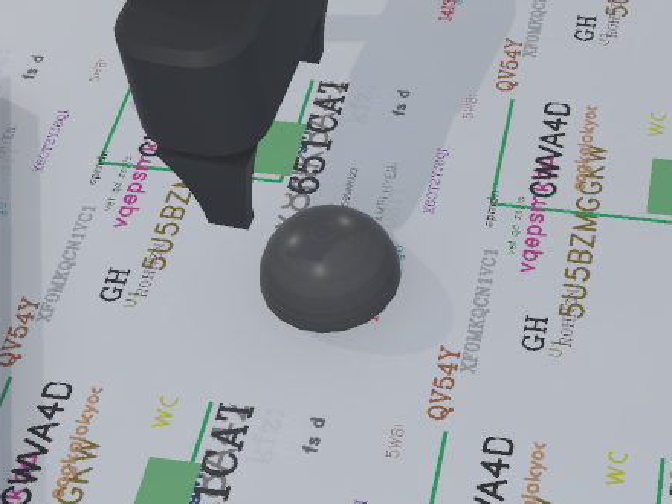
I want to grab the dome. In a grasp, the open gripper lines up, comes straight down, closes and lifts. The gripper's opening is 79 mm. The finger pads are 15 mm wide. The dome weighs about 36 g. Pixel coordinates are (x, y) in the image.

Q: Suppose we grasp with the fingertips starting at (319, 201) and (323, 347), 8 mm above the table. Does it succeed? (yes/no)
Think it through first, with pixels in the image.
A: Way in: clear.
The fingers overlap it by 22 mm from their tips.
Width at the pads: 57 mm
Once gripped, the pads press on it about 20° from head-on.
Weight: about 36 g
Center of mass: (327, 258), 3 mm horizontally from the middle of where it's gripped
The pads can hold that.
Answer: yes
